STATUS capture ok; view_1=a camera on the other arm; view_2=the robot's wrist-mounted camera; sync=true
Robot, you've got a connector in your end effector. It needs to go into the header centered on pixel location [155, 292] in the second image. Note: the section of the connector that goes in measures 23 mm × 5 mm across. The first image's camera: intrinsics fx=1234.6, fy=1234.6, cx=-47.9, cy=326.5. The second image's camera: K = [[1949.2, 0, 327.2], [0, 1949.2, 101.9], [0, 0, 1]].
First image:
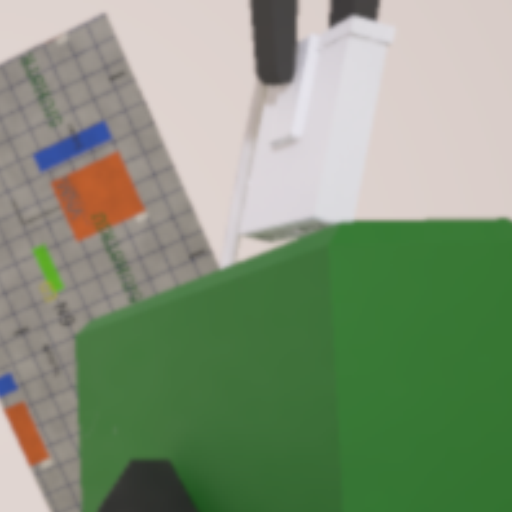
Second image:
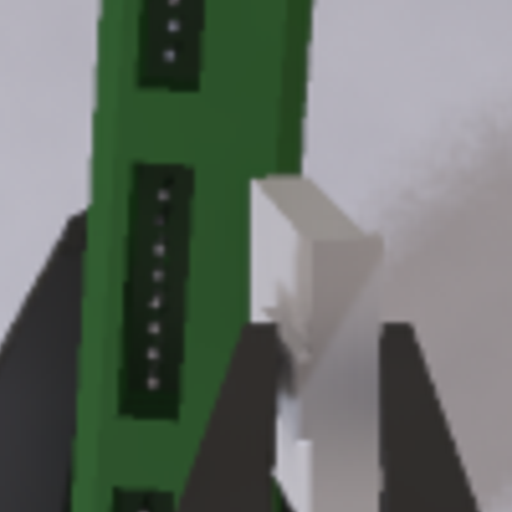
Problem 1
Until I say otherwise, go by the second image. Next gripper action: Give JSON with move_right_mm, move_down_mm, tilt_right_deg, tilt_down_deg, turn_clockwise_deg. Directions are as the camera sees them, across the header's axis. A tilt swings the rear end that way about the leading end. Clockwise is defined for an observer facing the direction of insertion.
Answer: {"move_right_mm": -11.4, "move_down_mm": 0.5, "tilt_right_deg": -13, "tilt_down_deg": -4, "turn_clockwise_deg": 4}
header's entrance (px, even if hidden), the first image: (210, 285)
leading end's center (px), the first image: (291, 232)
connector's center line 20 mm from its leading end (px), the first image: (320, 80)
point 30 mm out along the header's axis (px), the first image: (199, 52)
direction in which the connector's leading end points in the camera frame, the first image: [-0.20, 0.98, -0.05]
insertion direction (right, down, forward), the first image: [0.03, 1.00, -0.07]
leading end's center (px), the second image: (279, 304)
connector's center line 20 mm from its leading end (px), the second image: (331, 377)
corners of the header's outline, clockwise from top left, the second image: (130, 161), (195, 165), (179, 421), (116, 417)
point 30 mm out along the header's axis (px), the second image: (120, 381)
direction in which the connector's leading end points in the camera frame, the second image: [-0.23, -0.18, 0.96]
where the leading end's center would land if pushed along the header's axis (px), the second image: (281, 287)
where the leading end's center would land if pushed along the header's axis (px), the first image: (294, 284)

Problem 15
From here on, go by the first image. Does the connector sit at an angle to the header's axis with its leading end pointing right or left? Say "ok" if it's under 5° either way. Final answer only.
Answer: left
